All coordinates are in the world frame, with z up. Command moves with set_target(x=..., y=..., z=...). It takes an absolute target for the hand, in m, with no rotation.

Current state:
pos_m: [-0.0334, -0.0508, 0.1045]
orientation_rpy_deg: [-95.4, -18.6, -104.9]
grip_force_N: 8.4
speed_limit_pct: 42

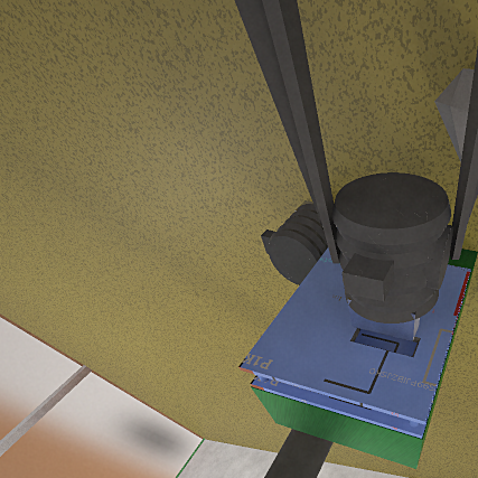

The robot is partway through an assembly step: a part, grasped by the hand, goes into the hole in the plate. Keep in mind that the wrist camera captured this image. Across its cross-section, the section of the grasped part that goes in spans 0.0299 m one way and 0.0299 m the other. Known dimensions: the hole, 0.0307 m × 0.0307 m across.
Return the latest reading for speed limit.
42%
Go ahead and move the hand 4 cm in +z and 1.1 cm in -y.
set_target(x=-0.0334, y=-0.0618, z=0.1445)
